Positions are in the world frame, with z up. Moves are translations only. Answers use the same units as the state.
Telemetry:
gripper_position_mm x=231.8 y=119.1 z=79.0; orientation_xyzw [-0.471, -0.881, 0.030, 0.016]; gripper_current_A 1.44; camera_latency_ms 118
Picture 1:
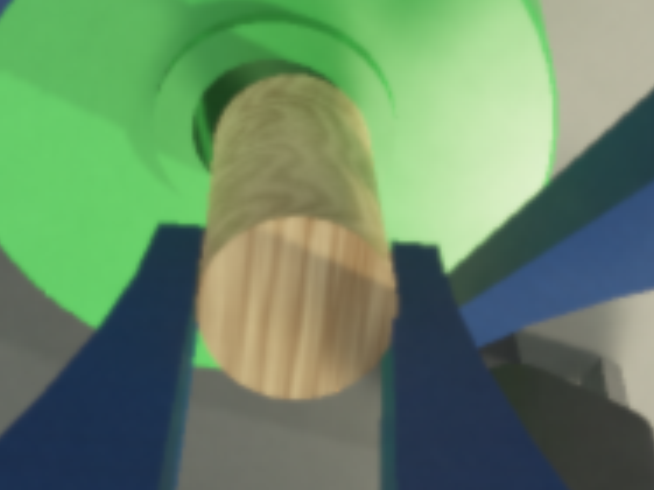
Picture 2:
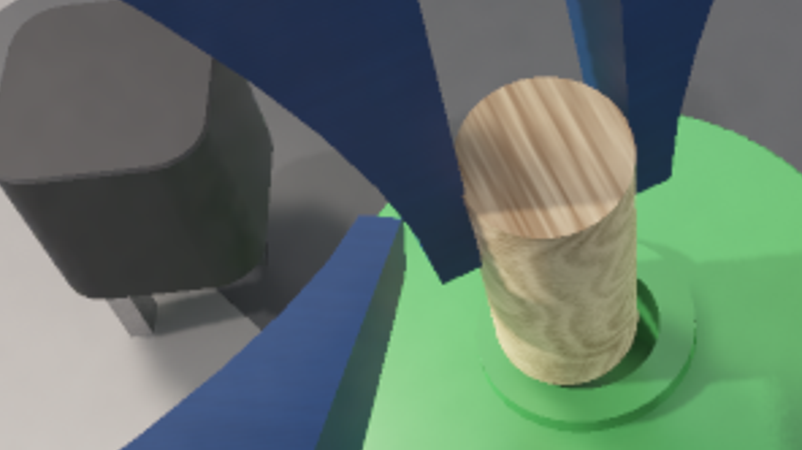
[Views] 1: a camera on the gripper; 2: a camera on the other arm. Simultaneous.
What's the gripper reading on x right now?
231.8 mm
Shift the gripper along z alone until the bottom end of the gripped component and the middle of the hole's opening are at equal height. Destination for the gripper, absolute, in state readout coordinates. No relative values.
x=231.8 y=119.1 z=75.8
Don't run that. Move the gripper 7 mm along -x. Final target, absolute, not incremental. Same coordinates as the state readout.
x=224.8 y=119.1 z=79.0
